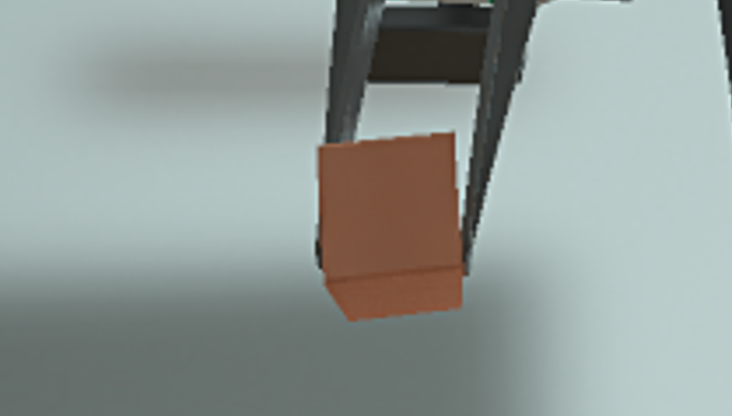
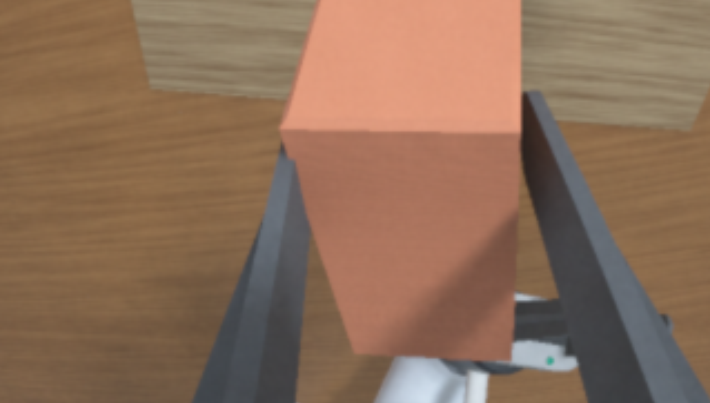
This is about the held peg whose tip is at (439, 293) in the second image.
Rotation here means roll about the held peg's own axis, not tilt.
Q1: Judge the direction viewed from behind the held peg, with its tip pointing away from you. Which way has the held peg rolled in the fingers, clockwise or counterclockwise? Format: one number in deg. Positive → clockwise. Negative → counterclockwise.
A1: +9
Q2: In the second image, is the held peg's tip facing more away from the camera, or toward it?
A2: away
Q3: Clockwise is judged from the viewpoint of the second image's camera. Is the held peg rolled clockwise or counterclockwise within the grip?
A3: clockwise
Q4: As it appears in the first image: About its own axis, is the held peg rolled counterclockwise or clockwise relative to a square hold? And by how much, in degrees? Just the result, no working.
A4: counterclockwise, 9°
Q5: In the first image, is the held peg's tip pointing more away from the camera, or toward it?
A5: toward
